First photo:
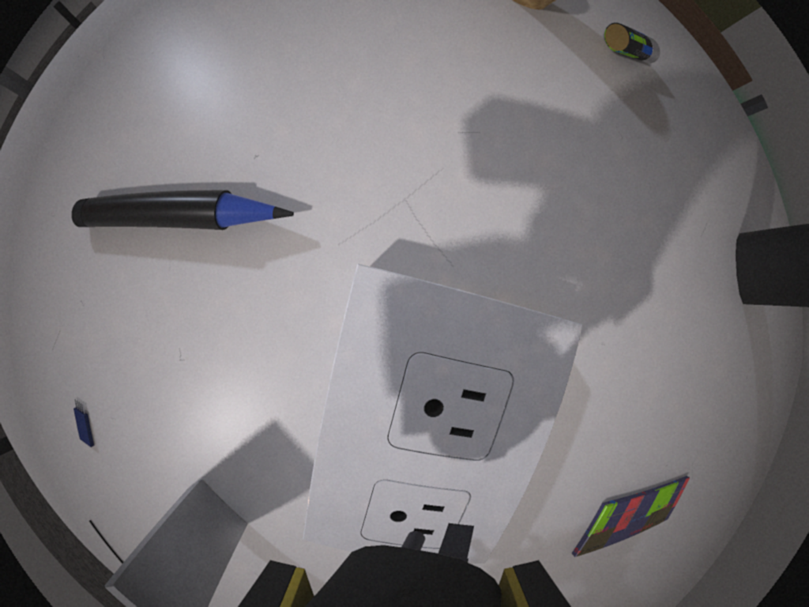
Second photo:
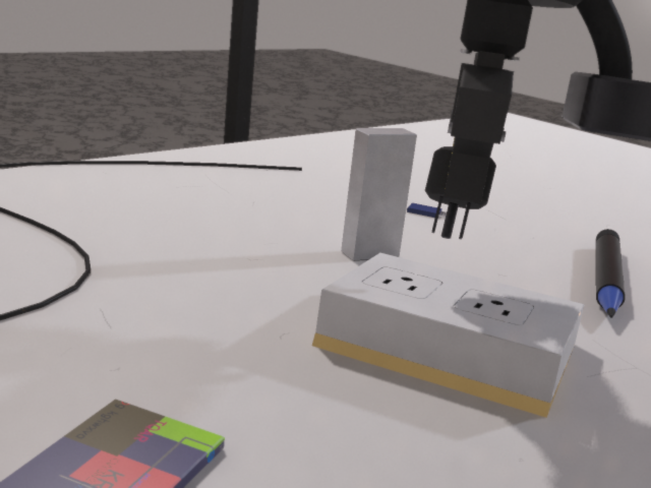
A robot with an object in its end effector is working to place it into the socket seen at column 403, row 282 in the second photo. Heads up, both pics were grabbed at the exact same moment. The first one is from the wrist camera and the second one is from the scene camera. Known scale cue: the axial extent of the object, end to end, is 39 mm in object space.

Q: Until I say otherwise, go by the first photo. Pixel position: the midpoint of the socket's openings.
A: (414, 518)
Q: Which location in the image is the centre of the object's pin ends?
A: (439, 540)
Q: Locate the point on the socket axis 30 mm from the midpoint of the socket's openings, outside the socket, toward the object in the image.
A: (421, 582)
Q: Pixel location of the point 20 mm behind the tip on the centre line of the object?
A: (416, 595)
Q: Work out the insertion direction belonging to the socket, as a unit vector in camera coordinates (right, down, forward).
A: [-0.04, -0.01, 1.00]
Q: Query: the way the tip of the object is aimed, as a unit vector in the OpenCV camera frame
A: [0.32, 0.05, 0.95]
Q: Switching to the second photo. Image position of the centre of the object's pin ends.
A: (446, 236)
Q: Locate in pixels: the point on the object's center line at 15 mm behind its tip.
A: (453, 205)
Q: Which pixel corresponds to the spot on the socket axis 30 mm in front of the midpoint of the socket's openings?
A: (413, 222)
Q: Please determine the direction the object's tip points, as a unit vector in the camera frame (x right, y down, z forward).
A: [-0.24, 0.97, -0.07]
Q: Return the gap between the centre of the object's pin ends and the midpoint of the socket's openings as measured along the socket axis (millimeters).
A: 27 mm
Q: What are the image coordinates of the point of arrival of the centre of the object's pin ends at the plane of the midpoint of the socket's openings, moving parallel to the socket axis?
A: (436, 290)
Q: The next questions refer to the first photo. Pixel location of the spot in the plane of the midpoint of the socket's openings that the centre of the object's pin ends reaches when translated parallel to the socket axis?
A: (428, 484)
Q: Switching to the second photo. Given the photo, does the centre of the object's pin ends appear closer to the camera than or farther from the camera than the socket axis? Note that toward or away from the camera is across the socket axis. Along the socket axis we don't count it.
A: closer
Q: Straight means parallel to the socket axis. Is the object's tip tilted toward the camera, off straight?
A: Yes.
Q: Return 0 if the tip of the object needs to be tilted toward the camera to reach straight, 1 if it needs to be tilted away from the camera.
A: 1
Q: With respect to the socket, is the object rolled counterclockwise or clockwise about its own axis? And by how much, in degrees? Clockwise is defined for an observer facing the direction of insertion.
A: counterclockwise, 14.2 degrees
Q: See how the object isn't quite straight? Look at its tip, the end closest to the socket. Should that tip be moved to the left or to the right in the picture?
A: Right
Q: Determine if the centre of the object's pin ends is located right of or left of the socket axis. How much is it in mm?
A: right, 16 mm
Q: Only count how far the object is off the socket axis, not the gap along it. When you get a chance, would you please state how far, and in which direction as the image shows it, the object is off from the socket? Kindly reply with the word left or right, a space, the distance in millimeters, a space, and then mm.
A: right 16 mm
